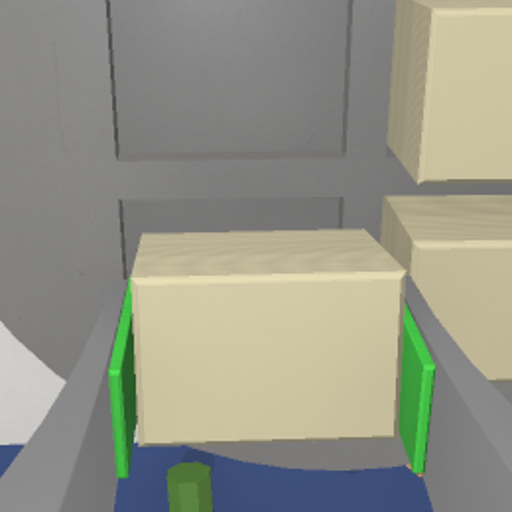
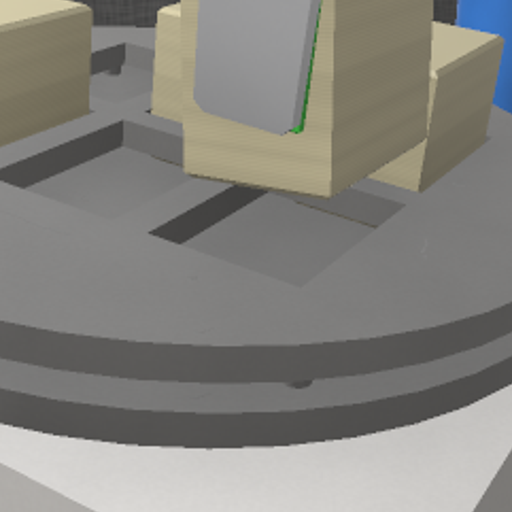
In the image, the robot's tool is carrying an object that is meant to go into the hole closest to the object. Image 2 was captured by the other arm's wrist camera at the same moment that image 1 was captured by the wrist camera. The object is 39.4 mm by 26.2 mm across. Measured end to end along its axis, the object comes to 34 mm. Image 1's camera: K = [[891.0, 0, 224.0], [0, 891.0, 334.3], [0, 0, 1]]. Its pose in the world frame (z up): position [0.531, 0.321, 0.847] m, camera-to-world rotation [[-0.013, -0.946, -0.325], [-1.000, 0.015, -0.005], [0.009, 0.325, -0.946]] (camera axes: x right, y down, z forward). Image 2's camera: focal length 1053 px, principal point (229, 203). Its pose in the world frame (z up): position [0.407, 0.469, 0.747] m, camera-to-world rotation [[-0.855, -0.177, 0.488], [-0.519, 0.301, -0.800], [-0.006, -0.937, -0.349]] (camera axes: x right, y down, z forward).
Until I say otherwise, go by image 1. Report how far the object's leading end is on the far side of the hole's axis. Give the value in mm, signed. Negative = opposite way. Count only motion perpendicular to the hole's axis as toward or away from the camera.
2.3
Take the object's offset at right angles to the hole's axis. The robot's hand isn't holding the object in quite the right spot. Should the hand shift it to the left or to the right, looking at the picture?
It should shift it to the left.
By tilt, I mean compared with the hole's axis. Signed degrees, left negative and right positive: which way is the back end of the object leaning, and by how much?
+2°
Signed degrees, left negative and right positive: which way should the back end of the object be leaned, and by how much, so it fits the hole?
-2°
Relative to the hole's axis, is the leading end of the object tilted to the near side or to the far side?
Far side
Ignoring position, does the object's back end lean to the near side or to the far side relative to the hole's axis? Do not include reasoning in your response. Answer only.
Near side
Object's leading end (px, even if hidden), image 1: (253, 301)
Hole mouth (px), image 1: (231, 270)
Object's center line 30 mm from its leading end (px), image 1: (267, 354)
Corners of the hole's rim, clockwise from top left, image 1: (118, 200), (343, 196), (337, 336), (127, 339)
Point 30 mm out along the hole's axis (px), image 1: (235, 337)
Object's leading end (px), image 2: (311, 159)
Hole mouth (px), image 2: (284, 218)
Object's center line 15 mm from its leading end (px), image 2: (313, 73)
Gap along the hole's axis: 10.3 mm
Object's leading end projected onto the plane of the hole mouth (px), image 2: (304, 214)
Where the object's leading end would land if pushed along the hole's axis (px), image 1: (251, 280)
